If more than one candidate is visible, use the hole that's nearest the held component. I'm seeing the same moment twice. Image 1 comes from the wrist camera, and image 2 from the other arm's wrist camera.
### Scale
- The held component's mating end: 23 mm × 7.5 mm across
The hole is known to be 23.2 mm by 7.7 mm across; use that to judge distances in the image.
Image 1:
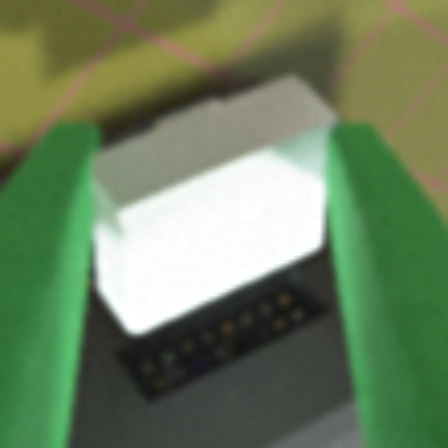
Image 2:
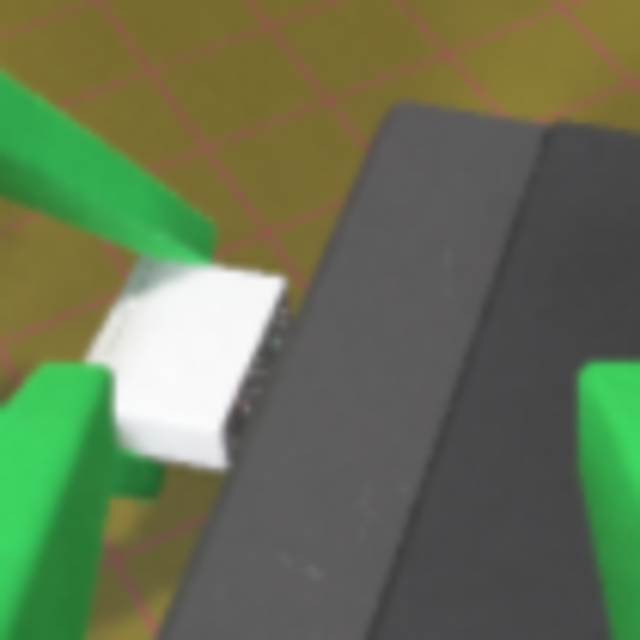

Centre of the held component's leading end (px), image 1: (211, 265)
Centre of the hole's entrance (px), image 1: (224, 331)
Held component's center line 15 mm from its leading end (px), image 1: (212, 160)
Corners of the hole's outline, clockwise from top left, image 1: (111, 352), (293, 264), (334, 311), (148, 405)
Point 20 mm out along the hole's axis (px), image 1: (231, 201)
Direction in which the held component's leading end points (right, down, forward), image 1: [0.00, 0.79, 0.62]
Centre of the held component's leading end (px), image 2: (257, 372)
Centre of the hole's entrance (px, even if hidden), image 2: (320, 367)
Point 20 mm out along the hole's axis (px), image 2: (151, 334)
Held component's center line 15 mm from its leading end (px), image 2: (134, 351)
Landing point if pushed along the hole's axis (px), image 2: (322, 385)
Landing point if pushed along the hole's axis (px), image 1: (209, 312)

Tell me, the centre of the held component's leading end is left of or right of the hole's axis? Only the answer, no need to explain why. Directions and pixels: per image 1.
Left

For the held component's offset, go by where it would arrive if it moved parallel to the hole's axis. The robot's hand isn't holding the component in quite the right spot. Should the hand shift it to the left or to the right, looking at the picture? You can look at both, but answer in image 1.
It should shift it to the right.

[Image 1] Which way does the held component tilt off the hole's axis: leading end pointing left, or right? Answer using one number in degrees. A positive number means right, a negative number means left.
1

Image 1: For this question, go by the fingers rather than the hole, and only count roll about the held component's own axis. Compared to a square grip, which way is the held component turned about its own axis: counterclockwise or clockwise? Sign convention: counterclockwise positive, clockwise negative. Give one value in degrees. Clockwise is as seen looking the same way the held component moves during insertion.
32

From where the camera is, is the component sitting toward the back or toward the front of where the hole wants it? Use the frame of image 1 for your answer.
back

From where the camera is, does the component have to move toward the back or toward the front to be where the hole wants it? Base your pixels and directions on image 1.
front

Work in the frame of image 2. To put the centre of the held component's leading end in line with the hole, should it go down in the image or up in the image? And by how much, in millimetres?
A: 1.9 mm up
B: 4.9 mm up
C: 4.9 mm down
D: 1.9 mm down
A

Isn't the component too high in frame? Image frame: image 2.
No
